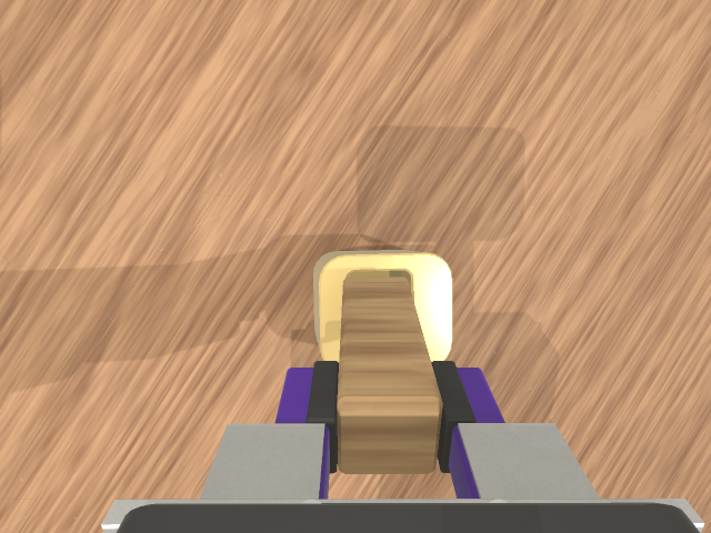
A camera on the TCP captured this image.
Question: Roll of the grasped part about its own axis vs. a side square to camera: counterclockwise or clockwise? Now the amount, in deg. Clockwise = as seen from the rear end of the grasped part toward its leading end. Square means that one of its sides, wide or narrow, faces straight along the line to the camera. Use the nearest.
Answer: 6° clockwise
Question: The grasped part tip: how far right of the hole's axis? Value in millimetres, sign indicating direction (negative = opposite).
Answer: -4.2
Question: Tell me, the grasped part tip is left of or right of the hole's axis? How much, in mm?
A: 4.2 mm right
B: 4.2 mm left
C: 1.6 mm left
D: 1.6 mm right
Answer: B
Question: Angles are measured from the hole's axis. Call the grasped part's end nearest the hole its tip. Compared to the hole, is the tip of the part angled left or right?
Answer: Right.
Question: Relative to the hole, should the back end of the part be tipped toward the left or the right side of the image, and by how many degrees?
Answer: Toward the right side, 8 degrees
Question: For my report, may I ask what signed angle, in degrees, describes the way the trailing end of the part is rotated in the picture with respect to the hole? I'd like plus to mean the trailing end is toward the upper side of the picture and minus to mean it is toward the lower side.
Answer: -19°
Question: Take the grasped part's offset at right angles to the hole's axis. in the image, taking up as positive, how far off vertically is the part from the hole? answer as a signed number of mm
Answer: +1.2 mm
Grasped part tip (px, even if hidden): (375, 304)
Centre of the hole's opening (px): (380, 303)
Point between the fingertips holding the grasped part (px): (383, 385)
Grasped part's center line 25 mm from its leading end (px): (378, 336)
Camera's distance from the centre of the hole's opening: 19.1 cm
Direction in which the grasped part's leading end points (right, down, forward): [-0.01, -0.39, 0.92]
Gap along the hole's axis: 8.9 mm
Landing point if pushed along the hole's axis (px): (371, 301)
